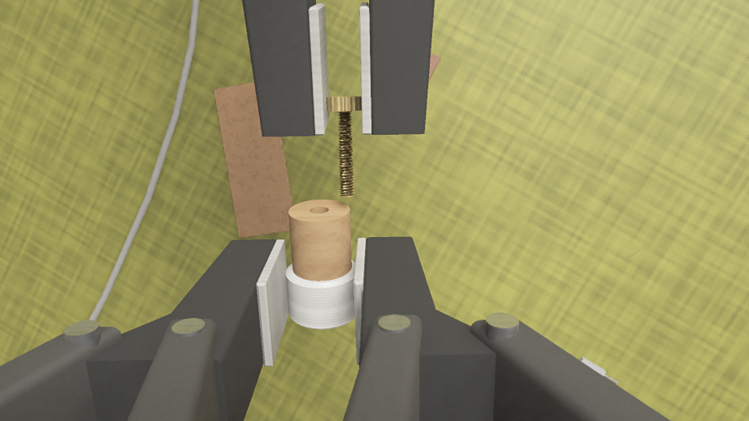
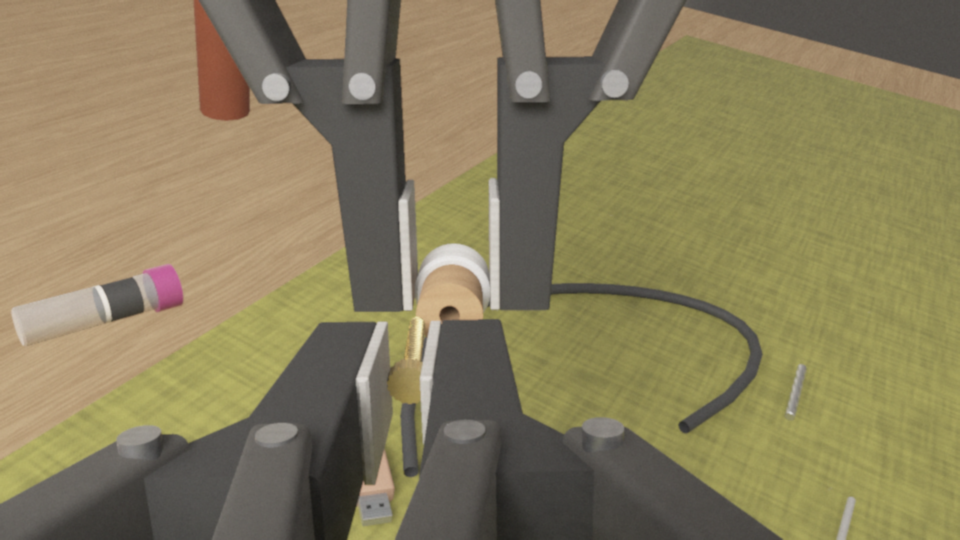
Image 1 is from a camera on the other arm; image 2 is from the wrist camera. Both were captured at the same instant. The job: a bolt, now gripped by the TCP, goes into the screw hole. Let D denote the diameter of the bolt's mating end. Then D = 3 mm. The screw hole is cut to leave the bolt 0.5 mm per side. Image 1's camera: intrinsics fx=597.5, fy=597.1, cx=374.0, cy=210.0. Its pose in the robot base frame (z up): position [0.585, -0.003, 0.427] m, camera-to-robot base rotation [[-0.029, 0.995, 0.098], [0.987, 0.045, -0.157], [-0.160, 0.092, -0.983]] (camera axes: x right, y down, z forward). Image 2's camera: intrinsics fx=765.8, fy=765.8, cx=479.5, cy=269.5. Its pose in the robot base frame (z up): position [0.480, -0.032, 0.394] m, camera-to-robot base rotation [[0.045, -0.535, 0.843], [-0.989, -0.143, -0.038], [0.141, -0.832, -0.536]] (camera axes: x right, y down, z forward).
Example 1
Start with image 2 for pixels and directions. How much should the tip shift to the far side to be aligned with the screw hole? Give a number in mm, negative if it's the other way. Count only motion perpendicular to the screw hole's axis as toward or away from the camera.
-1.7
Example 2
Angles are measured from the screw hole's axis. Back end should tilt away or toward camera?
toward
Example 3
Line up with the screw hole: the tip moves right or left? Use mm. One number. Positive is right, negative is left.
5.6
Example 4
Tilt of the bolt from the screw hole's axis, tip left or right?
Left
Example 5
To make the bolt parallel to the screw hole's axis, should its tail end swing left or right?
Left
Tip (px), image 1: [347, 196]
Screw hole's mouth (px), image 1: [319, 210]
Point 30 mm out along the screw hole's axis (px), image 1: [311, 60]
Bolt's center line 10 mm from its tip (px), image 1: [345, 147]
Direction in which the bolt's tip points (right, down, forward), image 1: [0.02, 0.98, 0.20]
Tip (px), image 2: [417, 323]
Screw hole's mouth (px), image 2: [449, 315]
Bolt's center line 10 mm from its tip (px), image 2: [413, 352]
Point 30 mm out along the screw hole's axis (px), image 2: [441, 383]
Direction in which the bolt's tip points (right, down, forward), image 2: [0.00, -0.44, 0.90]
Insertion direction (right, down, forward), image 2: [0.00, -0.28, 0.96]
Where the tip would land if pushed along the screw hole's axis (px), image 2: [418, 318]
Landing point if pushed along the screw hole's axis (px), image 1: [347, 208]
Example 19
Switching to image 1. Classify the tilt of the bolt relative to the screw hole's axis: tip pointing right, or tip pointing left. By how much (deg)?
Left, 1°
